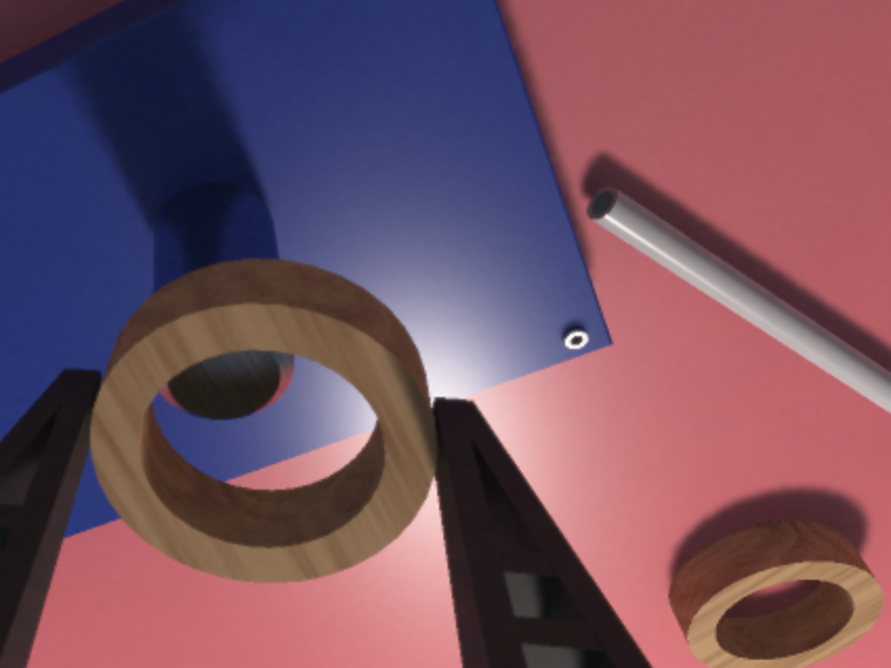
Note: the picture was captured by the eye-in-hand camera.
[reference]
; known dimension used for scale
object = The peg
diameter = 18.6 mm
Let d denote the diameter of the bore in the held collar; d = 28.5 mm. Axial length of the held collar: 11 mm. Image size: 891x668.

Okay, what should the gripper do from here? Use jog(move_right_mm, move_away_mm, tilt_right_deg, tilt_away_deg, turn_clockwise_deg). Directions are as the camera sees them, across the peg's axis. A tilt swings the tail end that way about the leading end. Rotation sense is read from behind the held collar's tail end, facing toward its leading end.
jog(-4.9, -0.7, 6, 9, 0)
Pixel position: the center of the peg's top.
[223, 378]
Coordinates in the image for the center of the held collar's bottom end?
[264, 400]
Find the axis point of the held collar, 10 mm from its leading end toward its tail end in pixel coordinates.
[260, 449]
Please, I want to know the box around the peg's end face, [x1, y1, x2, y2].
[167, 335, 280, 419]
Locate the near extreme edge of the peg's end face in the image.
[219, 335]
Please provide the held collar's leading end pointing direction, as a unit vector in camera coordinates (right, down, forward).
[0.11, -0.48, 0.87]
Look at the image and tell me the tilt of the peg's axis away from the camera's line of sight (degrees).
42.0°
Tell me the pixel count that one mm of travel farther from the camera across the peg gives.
5.8
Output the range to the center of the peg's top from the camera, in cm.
13.4 cm
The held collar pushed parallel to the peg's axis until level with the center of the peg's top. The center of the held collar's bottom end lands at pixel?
[262, 379]
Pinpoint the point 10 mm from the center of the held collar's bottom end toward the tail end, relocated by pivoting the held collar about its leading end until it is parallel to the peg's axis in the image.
[270, 458]
